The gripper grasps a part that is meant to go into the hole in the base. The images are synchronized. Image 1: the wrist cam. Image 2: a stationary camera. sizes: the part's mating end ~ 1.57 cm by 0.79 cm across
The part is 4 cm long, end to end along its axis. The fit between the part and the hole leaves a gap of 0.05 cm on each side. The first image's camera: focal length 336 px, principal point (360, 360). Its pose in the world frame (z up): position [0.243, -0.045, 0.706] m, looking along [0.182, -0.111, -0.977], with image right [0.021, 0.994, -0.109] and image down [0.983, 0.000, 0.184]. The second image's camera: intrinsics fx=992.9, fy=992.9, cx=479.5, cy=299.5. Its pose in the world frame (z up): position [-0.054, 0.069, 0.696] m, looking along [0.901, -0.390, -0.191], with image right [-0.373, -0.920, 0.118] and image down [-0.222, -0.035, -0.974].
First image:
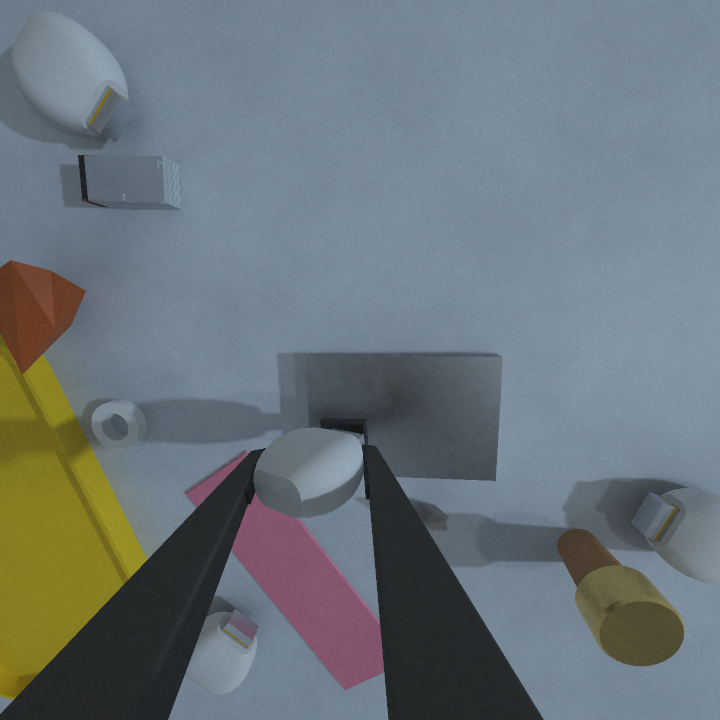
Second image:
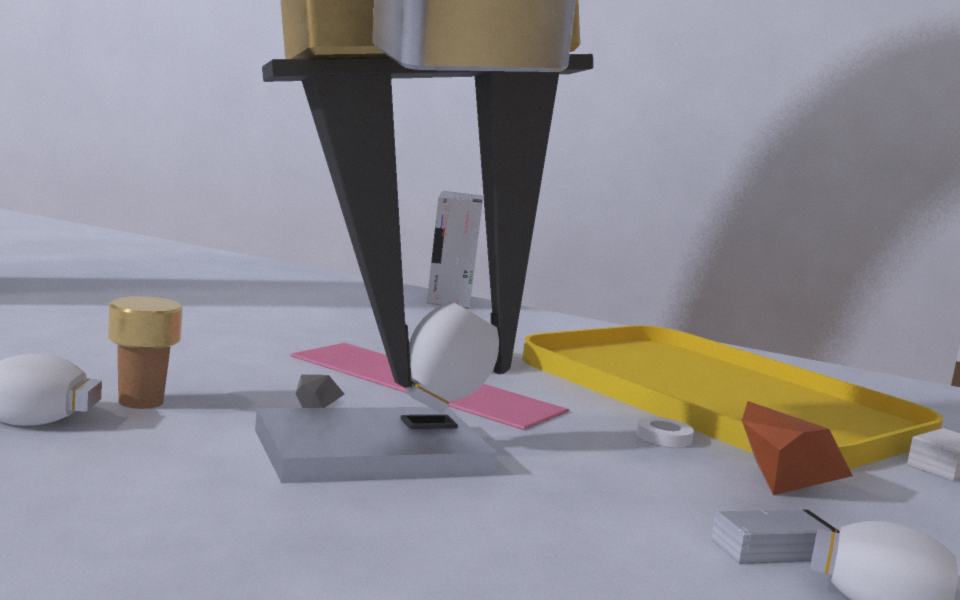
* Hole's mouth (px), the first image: (343, 434)
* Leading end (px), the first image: (349, 439)
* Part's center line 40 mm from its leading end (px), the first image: (277, 492)
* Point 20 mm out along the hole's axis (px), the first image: (335, 455)
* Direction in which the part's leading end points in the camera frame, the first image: [0.54, -0.22, 0.81]
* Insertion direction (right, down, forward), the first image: [0.11, -0.18, 0.98]
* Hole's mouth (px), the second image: (429, 419)
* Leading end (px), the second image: (423, 403)
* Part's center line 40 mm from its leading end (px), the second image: (473, 315)
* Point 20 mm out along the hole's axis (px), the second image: (434, 371)
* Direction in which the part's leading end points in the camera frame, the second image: [-0.49, 0.87, -0.05]
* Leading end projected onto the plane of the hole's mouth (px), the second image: (421, 419)
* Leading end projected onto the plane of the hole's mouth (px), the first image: (351, 433)

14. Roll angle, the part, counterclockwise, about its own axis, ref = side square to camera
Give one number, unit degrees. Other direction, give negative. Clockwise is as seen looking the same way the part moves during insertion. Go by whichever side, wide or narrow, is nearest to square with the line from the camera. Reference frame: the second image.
27.9

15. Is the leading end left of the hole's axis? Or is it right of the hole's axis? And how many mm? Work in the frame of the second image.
Left, 3.0 mm

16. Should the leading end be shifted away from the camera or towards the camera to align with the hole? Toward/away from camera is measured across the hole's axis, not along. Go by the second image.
Away

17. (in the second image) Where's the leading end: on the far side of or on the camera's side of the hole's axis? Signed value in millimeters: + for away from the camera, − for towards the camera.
-1.7

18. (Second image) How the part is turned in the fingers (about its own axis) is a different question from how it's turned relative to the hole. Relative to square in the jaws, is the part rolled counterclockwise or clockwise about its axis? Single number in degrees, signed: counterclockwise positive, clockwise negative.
4.0

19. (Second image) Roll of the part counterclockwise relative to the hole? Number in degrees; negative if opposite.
2.7

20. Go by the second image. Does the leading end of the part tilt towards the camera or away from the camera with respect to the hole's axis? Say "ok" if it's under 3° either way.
Towards

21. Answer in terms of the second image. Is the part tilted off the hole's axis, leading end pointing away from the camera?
No

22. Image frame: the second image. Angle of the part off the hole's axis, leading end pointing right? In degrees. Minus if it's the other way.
-23.3

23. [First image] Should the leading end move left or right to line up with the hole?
Left

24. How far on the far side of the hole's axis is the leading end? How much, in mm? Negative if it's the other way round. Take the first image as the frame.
-1.7
